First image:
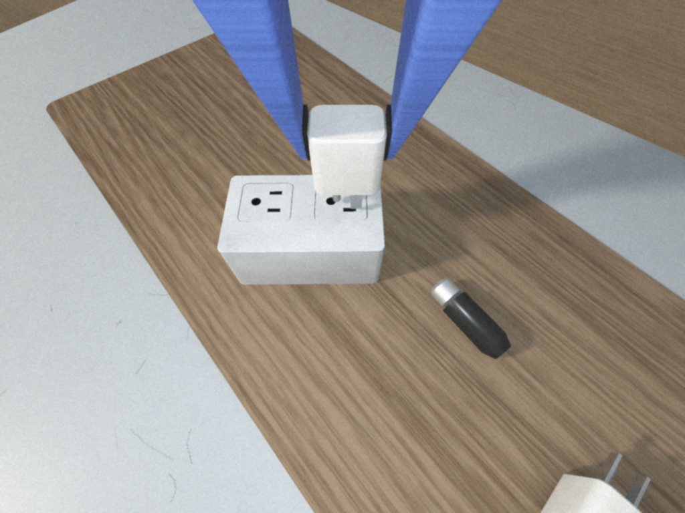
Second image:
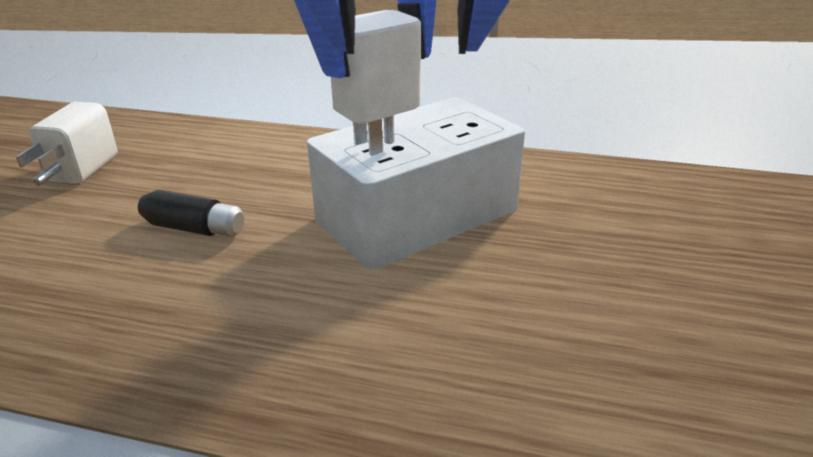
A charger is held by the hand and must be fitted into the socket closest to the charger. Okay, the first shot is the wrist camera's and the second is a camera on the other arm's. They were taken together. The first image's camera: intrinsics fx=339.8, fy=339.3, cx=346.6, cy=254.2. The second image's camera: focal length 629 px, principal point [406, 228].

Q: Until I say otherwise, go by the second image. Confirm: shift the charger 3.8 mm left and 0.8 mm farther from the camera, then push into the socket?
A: Not yet. That move goes the wrong way. Shift the charger 3.8 mm right and 0.8 mm farther from the camera. Then guide it straight in.
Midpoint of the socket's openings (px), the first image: [340, 201]
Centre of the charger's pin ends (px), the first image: [347, 199]
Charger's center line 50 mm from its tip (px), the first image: [347, 129]
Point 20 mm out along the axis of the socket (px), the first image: [340, 178]
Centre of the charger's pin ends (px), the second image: [378, 145]
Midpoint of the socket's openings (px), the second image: [387, 151]
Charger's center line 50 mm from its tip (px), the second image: [374, 32]
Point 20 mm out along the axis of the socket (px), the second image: [385, 109]
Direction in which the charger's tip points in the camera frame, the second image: [0.01, 0.84, 0.55]
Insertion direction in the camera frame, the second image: [0.01, 0.84, 0.55]
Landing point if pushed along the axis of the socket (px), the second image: [378, 152]
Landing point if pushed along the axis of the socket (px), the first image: [347, 202]
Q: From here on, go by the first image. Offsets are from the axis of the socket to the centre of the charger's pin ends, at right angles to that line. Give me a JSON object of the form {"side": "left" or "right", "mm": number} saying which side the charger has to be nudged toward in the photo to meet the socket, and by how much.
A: {"side": "left", "mm": 3.6}
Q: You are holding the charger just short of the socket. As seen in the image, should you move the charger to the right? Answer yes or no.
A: No
